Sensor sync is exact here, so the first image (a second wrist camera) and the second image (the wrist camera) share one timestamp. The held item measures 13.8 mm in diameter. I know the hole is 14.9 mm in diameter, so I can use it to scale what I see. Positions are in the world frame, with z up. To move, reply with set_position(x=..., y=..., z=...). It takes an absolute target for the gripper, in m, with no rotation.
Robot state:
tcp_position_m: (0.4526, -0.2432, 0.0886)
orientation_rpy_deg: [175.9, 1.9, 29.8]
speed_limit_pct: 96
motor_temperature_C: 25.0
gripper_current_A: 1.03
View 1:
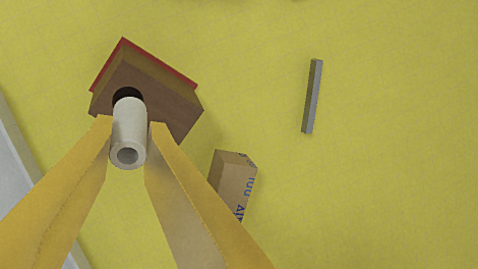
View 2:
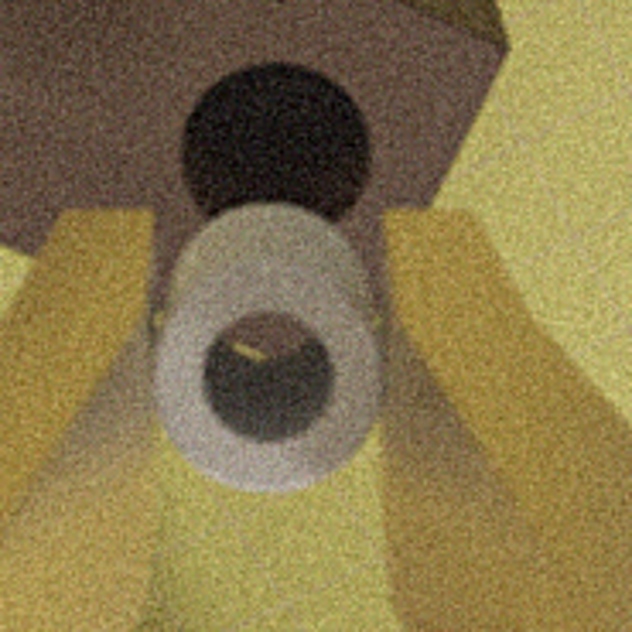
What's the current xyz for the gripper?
(0.4526, -0.2432, 0.0886)
